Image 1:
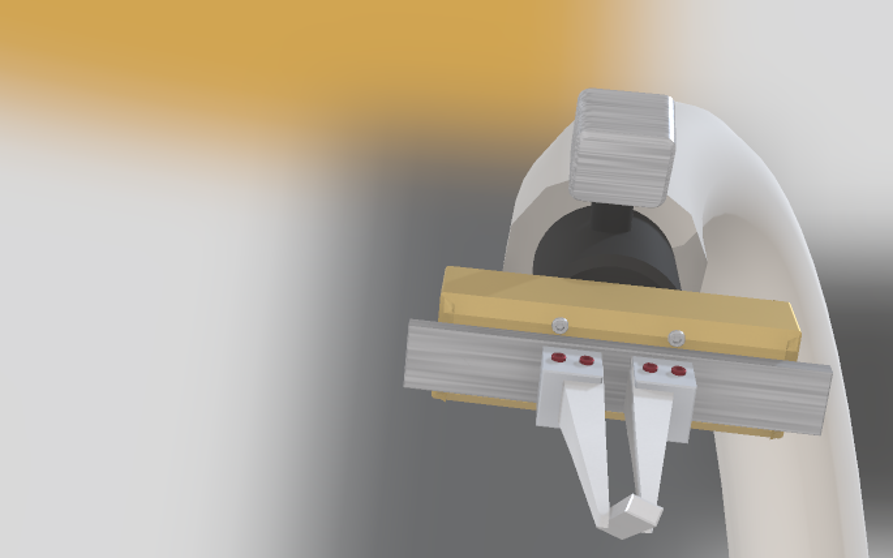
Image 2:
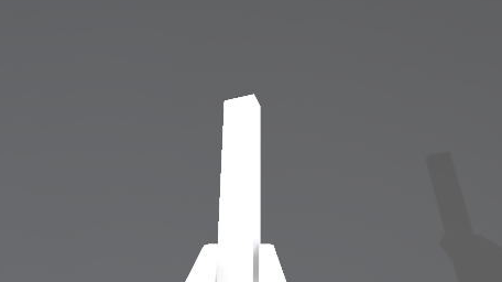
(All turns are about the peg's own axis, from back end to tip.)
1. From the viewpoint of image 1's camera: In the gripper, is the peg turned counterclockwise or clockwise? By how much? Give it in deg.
19 degrees clockwise

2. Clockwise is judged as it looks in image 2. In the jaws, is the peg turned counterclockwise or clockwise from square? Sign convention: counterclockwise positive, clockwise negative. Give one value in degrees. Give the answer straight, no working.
19
